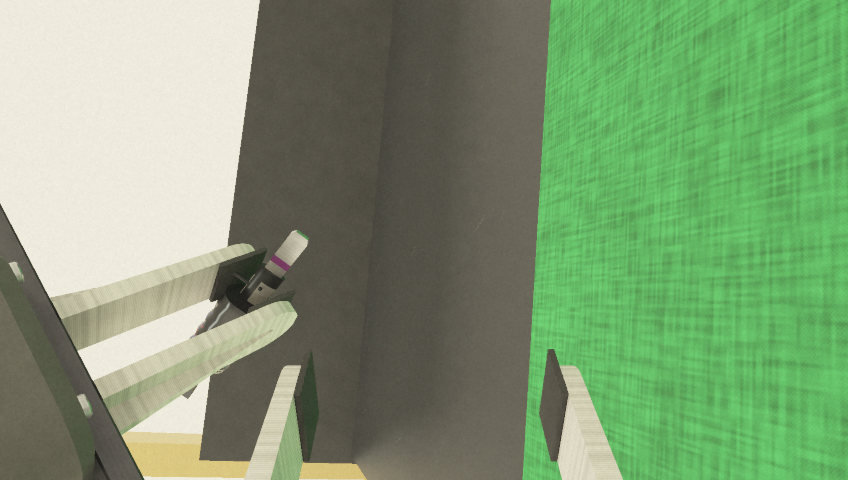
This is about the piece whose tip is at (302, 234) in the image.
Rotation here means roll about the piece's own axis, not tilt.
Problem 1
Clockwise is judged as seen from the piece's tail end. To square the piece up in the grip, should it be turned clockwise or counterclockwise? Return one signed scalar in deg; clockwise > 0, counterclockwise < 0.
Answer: -30
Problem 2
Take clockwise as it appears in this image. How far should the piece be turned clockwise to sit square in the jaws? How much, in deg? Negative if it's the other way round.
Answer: +30
